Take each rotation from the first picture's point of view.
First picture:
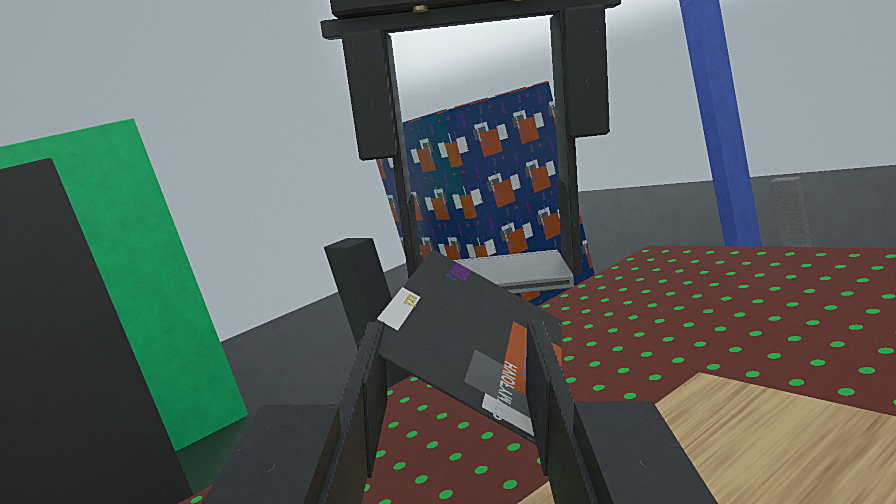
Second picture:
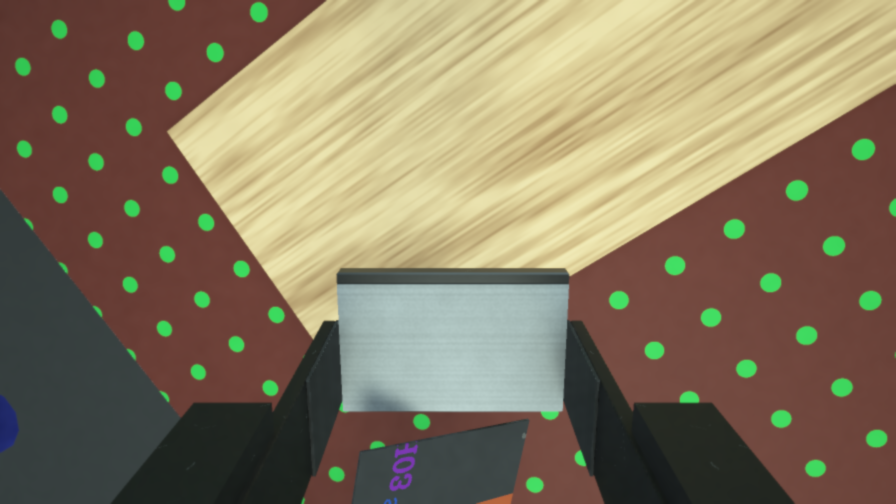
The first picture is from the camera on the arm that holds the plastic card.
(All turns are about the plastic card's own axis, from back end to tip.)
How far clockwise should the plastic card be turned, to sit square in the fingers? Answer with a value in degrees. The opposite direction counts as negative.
-28
